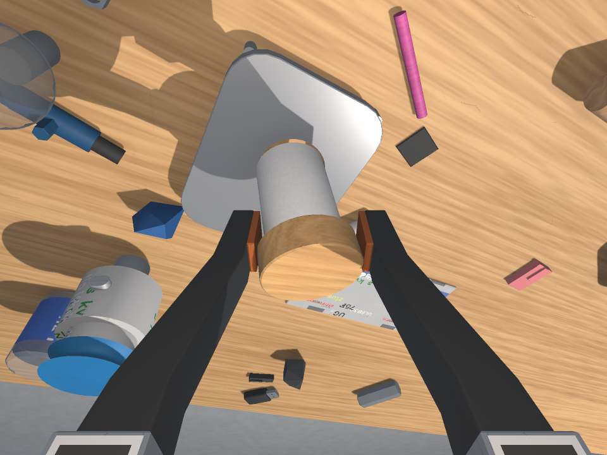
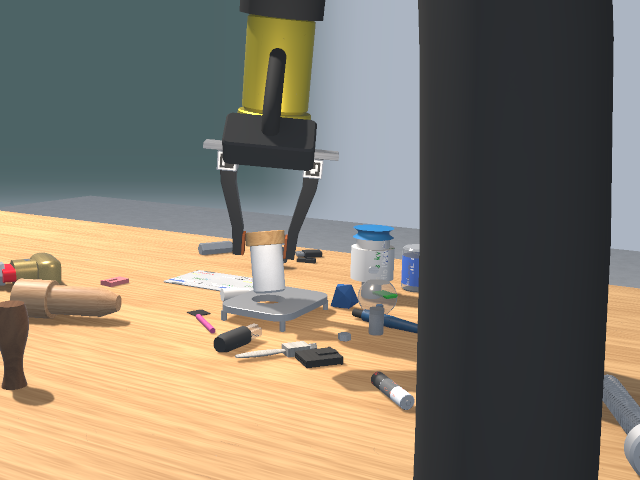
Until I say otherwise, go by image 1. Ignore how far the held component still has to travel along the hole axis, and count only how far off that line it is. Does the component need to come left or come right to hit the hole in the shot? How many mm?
Right, 1 mm
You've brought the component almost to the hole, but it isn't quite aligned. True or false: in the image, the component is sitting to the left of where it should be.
True
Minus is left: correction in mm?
1 mm
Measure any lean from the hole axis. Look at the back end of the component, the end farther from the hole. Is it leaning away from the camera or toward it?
Away
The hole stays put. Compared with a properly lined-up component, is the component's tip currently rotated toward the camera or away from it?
The tip is rotated 10° toward the camera.
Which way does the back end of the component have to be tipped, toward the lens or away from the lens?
Toward the lens
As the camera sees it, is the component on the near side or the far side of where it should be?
the near side
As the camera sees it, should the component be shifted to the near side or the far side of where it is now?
the far side
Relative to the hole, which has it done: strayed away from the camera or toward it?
toward
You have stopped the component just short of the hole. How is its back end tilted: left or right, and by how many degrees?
Right, 6°
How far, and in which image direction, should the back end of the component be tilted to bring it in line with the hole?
6° to the left
